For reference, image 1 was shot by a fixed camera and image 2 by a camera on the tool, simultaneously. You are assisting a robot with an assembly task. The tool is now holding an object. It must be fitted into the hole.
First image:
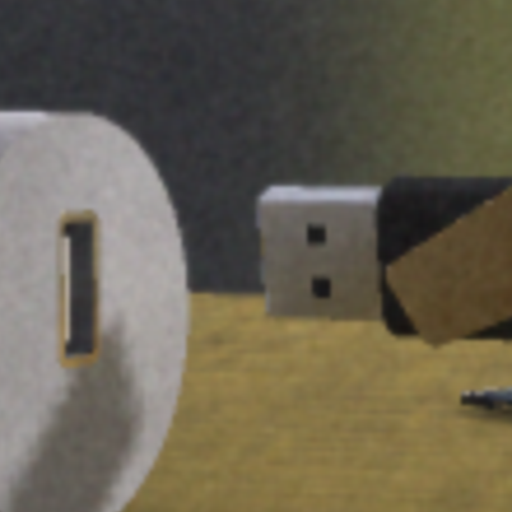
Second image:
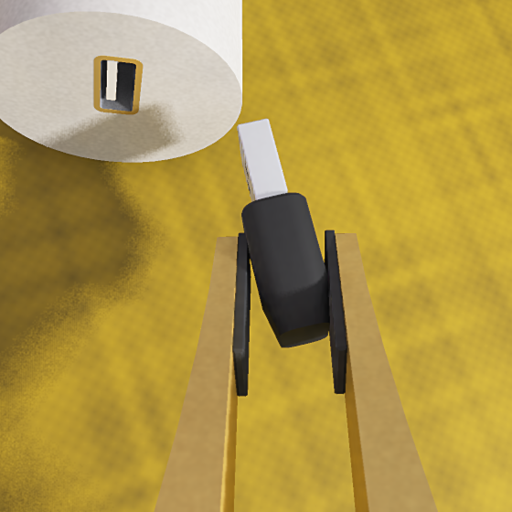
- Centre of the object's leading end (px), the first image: (267, 251)
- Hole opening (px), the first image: (78, 288)
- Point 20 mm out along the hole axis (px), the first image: (268, 300)
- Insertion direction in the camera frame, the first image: [-0.80, 0.02, 0.60]
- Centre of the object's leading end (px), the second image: (254, 141)
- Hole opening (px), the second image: (117, 86)
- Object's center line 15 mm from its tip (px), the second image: (278, 234)
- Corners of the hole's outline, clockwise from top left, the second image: (100, 59), (136, 63), (132, 111), (100, 108)
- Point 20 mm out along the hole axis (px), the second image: (108, 209)
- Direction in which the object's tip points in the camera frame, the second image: [-0.23, -0.92, 0.33]
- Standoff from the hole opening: 8.5 mm
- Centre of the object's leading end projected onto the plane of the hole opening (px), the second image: (253, 91)
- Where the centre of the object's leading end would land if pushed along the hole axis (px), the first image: (193, 248)
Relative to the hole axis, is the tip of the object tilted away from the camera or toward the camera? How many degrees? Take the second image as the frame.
Toward, 1 deg
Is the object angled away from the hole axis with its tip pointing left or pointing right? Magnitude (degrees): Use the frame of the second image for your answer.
Left, 13 deg
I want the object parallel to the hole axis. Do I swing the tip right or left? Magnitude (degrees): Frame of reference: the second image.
Right, 13 deg
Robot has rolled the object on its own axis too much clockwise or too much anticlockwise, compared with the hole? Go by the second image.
anticlockwise
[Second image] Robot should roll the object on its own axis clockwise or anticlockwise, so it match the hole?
clockwise
